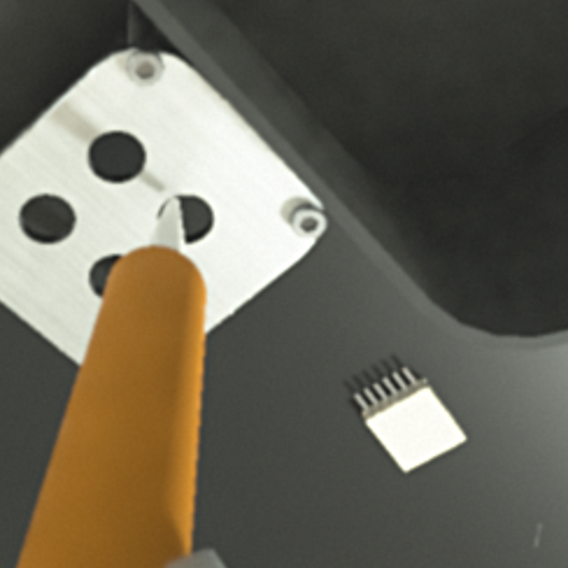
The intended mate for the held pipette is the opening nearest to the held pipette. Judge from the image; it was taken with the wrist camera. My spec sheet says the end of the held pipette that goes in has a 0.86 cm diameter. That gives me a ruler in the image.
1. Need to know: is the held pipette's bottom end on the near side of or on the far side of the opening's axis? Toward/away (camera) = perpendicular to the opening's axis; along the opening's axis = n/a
near side
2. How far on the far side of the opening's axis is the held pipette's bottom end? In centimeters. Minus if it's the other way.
-0.47
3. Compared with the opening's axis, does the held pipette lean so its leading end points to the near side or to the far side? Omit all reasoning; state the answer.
far side
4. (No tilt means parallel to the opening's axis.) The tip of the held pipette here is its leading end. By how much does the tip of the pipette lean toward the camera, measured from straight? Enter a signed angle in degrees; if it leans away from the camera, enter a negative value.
-10.0°
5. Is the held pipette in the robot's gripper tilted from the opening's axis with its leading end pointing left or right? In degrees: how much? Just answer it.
right, 6.6 degrees
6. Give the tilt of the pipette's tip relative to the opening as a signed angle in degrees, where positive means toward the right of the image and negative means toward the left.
+6.6°
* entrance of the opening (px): [185, 219]
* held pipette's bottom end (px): [173, 202]
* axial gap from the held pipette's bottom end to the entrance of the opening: 0.17 cm
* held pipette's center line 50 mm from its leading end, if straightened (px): [202, 425]
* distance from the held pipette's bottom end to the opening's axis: 0.50 cm
